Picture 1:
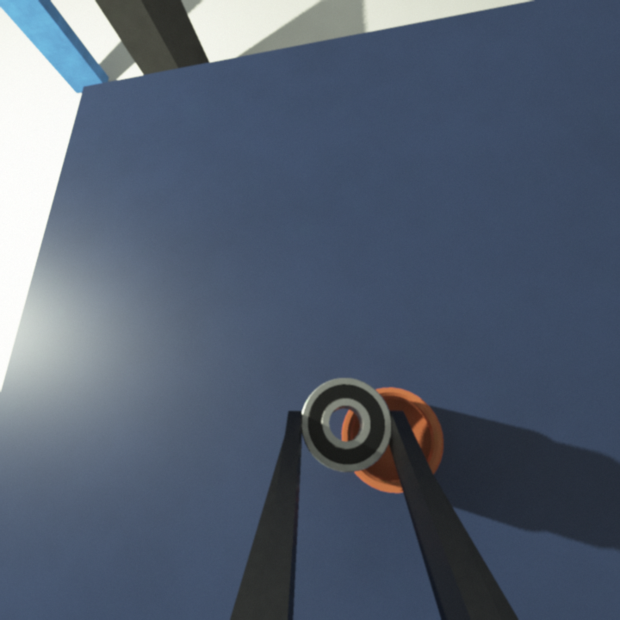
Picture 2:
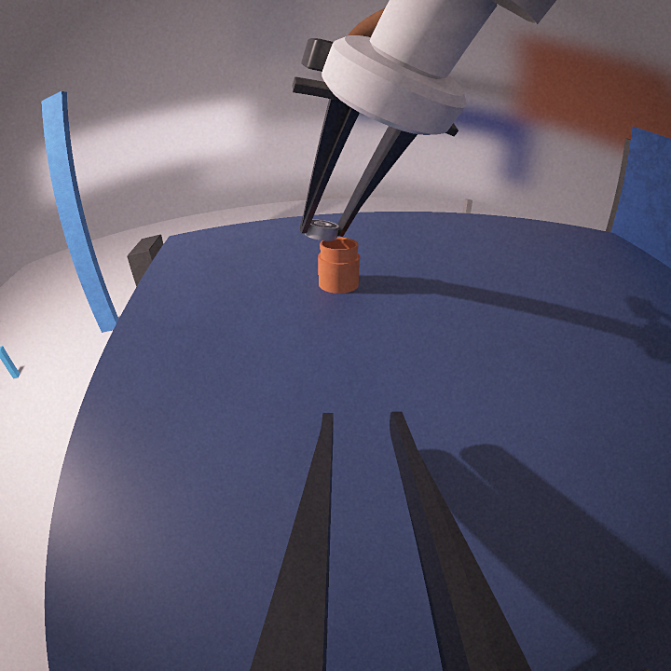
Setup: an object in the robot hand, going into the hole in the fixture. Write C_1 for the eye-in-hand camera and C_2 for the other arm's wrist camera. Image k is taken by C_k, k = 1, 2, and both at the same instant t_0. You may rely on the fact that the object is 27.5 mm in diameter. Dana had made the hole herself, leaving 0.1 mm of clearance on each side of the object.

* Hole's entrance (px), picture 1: [391, 437]
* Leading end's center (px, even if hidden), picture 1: [343, 425]
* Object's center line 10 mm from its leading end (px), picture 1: [346, 423]
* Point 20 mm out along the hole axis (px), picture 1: [392, 435]
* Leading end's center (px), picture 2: [320, 235]
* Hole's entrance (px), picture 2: [339, 243]
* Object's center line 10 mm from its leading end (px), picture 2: [322, 224]
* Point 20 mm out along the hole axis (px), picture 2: [339, 220]
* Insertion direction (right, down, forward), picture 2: [-0.01, 0.79, 0.61]
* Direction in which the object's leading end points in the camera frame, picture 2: [-0.18, 0.81, 0.56]
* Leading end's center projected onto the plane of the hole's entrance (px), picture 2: [320, 243]
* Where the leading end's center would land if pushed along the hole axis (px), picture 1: [346, 426]

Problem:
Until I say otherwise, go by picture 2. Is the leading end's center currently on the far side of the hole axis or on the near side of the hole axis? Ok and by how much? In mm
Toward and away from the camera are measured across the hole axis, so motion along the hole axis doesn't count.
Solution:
Near side, 0.5 mm

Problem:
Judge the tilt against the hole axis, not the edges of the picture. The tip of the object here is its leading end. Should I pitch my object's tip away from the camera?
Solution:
Yes.

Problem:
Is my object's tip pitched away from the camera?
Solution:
No.
